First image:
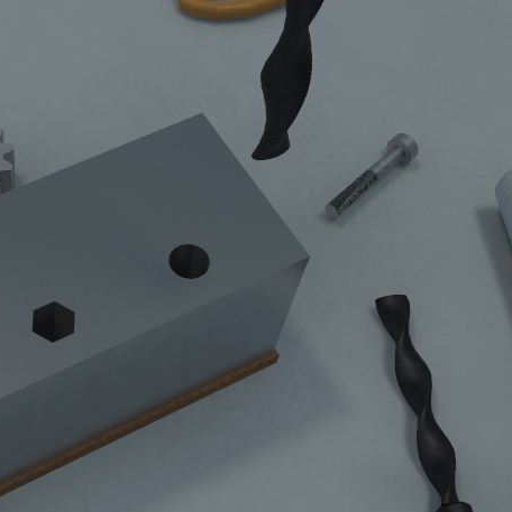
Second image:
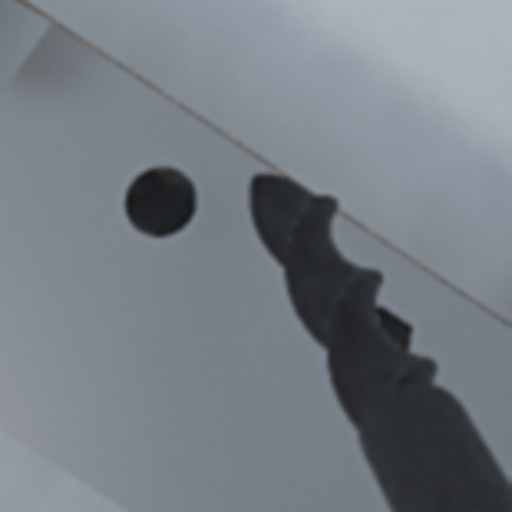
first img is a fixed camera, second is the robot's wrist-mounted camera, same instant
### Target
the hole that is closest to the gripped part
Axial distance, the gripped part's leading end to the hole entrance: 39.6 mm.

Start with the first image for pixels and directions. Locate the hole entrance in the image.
[189, 261]

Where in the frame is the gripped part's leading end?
[270, 150]

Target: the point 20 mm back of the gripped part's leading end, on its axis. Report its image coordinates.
[291, 47]

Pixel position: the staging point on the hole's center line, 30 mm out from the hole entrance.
[209, 166]

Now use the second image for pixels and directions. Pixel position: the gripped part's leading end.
[286, 197]

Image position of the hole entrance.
[160, 202]

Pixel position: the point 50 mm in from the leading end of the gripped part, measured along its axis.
[402, 411]

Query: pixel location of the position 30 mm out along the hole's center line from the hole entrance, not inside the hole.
[253, 270]

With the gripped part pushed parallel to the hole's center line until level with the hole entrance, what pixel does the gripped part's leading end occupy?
[159, 118]

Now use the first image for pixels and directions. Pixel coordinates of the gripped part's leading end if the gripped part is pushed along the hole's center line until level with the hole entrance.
[234, 279]

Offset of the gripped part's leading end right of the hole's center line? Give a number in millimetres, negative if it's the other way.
9.4

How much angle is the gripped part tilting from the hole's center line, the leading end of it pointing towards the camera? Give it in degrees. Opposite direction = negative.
11

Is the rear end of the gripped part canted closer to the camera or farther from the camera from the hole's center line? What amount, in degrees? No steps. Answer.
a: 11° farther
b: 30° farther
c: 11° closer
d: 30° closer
a

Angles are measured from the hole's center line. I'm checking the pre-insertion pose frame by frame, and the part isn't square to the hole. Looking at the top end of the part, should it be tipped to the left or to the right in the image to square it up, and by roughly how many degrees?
To the right, about 3°

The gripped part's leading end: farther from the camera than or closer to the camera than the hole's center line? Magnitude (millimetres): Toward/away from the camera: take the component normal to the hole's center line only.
Closer, 1.6 mm

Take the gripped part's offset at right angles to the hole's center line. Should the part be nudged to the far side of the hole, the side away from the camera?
Yes
